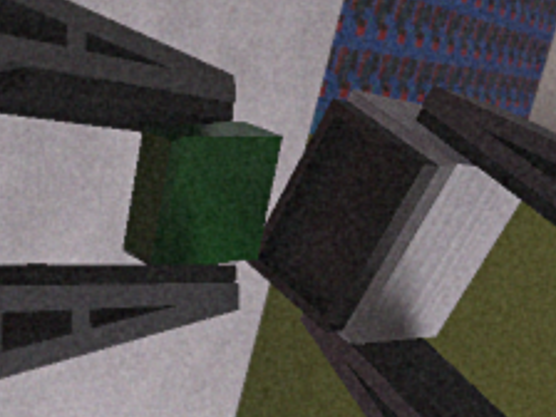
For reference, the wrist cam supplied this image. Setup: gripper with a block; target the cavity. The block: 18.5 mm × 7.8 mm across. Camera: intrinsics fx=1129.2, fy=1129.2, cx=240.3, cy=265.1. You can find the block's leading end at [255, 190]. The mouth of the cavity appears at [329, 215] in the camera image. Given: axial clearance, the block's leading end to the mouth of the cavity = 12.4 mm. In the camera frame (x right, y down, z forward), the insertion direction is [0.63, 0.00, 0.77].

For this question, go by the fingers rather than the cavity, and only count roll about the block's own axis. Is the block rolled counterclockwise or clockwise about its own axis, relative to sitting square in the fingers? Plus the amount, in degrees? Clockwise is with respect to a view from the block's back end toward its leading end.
clockwise, 22 deg

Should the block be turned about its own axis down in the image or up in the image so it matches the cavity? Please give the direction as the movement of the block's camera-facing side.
down

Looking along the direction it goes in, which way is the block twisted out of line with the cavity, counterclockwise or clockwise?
It's twisted 15° counterclockwise out of line.

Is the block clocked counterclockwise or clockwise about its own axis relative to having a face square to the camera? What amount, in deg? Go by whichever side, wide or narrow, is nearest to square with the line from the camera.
clockwise, 20 deg

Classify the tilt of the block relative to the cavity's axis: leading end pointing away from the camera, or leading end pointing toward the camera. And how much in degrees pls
toward, 5 deg

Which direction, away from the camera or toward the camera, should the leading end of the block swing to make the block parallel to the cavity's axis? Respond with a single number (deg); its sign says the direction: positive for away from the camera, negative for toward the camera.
5

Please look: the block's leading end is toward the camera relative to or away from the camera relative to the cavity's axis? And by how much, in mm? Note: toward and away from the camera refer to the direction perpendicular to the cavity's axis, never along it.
away, 4.8 mm

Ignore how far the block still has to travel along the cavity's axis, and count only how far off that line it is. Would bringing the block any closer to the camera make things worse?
No

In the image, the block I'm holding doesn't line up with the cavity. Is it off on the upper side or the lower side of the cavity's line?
upper

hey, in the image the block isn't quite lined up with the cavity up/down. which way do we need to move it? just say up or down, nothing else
down

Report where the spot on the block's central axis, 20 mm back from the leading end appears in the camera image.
[152, 196]

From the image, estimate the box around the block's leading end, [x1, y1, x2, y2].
[230, 129, 281, 250]

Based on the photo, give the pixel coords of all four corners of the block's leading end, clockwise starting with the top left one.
[252, 129], [281, 140], [258, 250], [230, 237]

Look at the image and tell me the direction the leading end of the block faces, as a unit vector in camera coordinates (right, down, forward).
[0.70, -0.09, 0.71]

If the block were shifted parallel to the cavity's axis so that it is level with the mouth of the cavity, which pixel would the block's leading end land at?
[305, 194]
